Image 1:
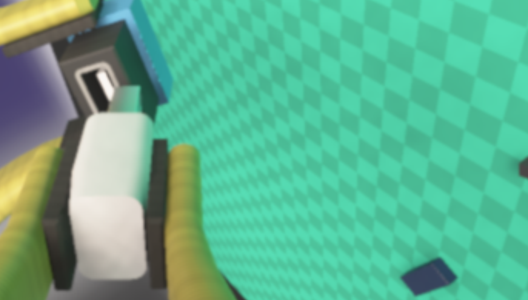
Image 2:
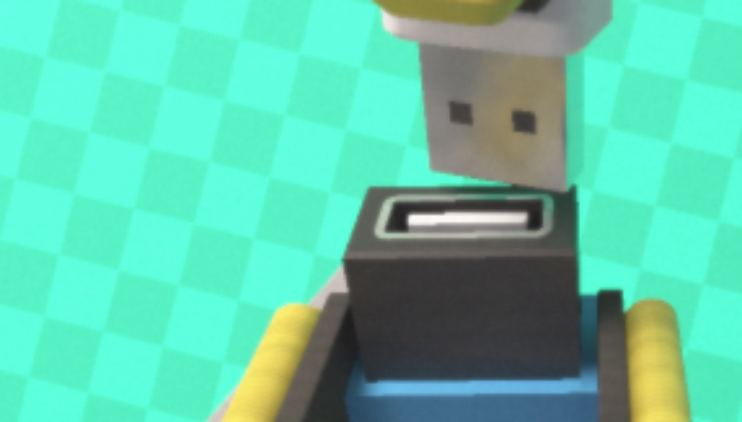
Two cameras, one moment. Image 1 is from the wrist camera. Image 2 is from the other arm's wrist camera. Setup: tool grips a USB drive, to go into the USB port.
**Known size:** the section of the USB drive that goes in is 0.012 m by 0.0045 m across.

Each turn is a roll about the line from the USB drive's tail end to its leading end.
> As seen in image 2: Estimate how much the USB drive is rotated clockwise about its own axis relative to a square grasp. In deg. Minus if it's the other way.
0.0

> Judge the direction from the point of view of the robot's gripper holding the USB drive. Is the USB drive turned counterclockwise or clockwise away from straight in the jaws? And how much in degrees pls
0.0°

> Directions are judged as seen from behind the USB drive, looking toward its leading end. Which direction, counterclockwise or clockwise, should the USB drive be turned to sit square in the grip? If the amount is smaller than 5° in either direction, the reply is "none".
none
